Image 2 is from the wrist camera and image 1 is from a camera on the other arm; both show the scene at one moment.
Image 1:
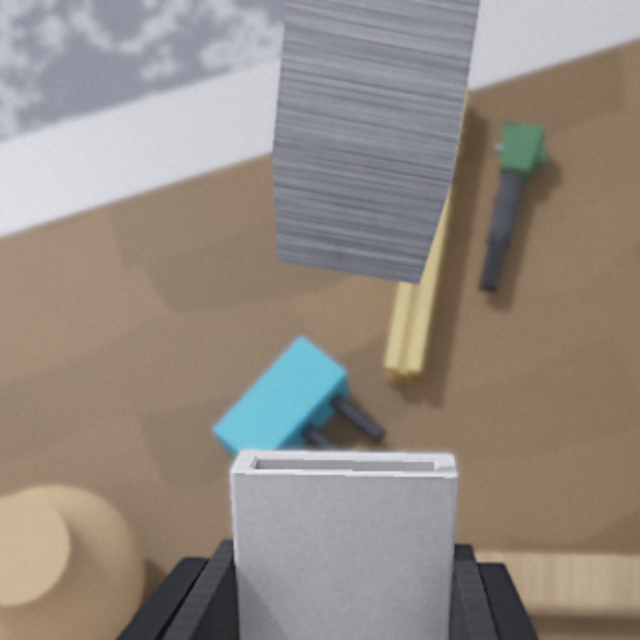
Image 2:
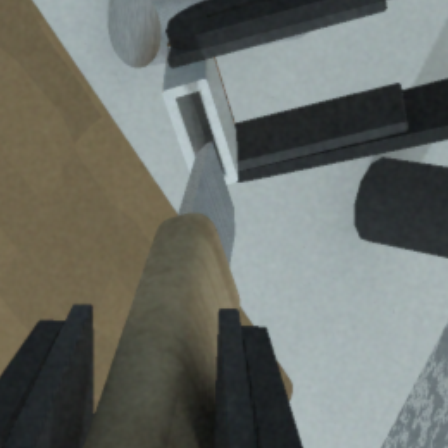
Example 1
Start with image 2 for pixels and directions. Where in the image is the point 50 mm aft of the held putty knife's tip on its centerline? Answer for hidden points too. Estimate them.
(184, 329)
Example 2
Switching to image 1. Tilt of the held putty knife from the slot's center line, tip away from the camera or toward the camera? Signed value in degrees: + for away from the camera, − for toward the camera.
-3
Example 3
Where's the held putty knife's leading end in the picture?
(349, 273)
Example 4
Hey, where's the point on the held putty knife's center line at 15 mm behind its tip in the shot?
(375, 68)
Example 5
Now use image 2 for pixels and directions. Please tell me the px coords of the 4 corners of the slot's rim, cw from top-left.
(175, 98), (199, 91), (226, 175), (203, 181)
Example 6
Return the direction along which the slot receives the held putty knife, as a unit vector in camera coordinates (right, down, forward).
[0.01, -0.66, 0.75]
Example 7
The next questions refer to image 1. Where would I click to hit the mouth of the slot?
(345, 463)
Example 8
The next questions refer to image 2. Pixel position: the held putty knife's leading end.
(220, 175)
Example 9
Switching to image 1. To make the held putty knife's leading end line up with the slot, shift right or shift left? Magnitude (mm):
0 mm
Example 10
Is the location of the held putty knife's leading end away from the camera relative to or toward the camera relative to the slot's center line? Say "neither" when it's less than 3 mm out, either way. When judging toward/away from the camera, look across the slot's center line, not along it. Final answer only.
toward
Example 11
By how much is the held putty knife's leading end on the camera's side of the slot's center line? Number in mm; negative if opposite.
+4
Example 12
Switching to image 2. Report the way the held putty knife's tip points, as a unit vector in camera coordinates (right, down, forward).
[0.10, -0.57, 0.82]
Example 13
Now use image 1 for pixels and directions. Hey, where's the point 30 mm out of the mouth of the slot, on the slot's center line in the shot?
(344, 98)
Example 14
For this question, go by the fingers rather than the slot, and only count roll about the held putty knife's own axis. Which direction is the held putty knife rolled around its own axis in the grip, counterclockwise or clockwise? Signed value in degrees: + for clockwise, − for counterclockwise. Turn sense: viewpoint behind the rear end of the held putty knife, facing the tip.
-20
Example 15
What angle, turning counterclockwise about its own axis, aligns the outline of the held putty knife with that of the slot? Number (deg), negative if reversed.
-2
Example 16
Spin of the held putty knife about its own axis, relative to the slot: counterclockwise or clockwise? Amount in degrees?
counterclockwise, 2°
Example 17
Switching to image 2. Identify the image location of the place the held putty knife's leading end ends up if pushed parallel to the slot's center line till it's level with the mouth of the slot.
(220, 129)
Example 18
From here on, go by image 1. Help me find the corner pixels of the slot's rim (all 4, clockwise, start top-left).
(258, 455), (434, 458), (436, 471), (252, 467)
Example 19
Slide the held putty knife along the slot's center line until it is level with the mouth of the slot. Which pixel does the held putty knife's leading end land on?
(349, 474)
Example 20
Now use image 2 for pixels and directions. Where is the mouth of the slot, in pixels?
(201, 138)
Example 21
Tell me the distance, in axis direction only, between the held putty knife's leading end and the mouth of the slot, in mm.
17 mm
